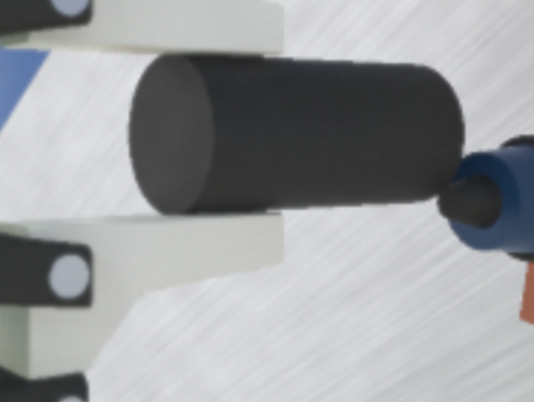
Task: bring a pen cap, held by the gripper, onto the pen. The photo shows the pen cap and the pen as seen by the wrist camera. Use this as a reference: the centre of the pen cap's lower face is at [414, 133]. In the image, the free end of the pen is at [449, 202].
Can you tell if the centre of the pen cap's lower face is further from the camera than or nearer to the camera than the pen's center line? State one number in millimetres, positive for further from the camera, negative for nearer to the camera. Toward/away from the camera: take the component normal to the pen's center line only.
+6
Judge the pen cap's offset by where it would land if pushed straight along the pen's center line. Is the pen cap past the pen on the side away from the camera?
Yes
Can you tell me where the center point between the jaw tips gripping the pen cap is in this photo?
[261, 134]
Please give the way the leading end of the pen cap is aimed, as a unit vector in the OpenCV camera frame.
[0.83, 0.00, 0.55]
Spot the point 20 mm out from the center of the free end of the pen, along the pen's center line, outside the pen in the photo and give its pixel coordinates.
[337, 209]
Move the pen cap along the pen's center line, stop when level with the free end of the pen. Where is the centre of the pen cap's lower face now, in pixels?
[414, 133]
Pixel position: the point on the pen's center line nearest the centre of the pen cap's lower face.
[448, 202]
